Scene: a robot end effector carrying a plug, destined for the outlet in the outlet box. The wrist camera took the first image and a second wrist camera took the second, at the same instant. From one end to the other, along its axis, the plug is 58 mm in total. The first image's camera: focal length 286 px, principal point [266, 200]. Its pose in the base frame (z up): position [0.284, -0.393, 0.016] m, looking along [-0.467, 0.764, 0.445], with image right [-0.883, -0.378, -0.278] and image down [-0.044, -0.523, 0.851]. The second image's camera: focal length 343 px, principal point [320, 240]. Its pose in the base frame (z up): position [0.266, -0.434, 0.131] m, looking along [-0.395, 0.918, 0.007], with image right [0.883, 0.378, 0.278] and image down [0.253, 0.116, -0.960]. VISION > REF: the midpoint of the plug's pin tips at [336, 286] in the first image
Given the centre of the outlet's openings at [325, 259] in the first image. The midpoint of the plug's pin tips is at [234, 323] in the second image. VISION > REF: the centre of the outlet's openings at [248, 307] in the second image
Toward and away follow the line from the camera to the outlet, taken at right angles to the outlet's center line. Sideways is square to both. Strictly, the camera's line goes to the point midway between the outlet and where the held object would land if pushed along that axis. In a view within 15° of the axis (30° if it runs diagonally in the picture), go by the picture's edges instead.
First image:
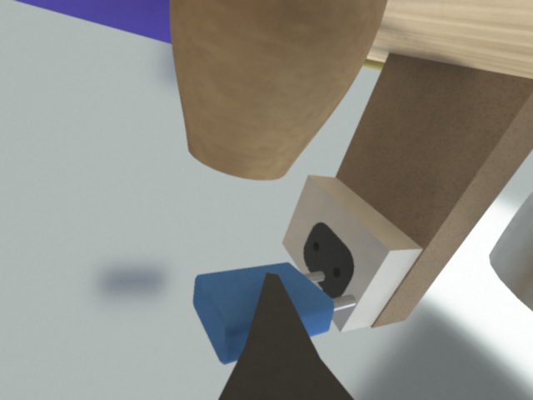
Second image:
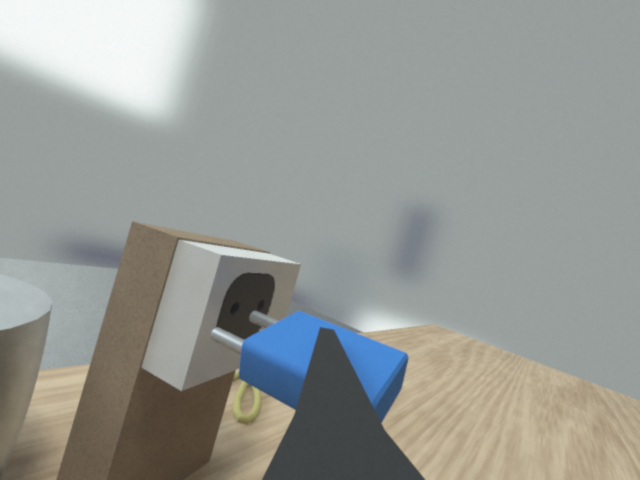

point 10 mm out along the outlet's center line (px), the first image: [309, 260]
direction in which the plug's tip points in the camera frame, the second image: [-0.86, -0.23, 0.46]
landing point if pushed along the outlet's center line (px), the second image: [216, 315]
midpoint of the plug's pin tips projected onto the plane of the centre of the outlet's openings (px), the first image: [350, 285]
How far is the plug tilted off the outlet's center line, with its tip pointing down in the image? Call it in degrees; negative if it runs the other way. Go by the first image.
-3
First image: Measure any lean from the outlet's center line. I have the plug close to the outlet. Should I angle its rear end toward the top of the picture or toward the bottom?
Top
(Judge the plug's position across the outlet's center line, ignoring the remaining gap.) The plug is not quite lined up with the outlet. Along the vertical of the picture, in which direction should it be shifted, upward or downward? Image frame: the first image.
Upward
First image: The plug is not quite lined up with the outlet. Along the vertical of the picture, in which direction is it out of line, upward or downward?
Downward
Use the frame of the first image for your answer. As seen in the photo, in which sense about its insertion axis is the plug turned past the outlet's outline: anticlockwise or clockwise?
anticlockwise
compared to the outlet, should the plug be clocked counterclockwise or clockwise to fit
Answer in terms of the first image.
clockwise
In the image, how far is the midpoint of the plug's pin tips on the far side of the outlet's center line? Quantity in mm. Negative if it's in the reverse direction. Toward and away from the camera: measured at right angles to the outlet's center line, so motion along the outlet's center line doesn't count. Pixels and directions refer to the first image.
-14.6
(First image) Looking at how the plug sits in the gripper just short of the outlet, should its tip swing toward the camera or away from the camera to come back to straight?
Its tip should swing 2° toward the camera.
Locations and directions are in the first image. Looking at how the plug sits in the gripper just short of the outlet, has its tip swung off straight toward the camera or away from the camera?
Its tip has swung 2° away from the camera.
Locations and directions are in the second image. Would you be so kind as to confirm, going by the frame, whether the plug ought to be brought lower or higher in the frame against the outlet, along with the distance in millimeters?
Higher, 7.7 mm
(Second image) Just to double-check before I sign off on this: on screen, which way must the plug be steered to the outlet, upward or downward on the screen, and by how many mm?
Upward, 7.7 mm
